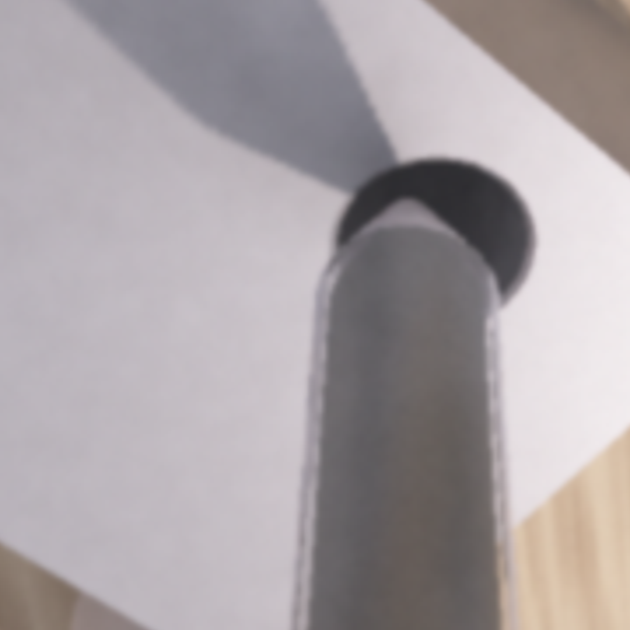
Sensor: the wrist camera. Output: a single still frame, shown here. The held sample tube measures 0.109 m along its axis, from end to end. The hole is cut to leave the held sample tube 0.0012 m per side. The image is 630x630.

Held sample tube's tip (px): (407, 217)
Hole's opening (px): (433, 248)
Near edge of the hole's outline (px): (419, 164)
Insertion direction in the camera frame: [-0.16, -0.52, 0.84]
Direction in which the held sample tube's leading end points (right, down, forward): [-0.08, -0.55, 0.83]
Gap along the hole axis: 0.001 m
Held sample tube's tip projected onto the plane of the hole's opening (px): (406, 209)
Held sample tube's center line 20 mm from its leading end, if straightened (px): (427, 343)

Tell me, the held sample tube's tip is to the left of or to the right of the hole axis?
Left

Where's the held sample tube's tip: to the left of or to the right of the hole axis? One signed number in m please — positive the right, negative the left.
-0.002

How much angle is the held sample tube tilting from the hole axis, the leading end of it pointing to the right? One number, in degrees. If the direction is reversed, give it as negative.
5

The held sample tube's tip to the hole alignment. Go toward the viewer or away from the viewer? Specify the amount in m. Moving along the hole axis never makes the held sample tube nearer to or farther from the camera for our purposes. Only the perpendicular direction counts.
0.004 m away
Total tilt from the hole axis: 5 degrees
